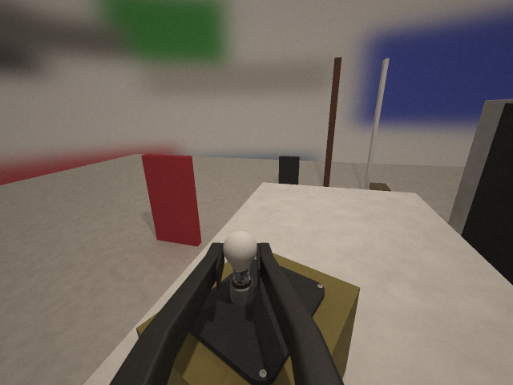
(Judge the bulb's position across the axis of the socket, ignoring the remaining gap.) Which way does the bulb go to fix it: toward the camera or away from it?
Toward the camera, 2.7 mm.
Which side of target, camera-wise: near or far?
Far.
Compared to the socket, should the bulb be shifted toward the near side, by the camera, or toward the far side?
Toward the near side, 2.7 mm.
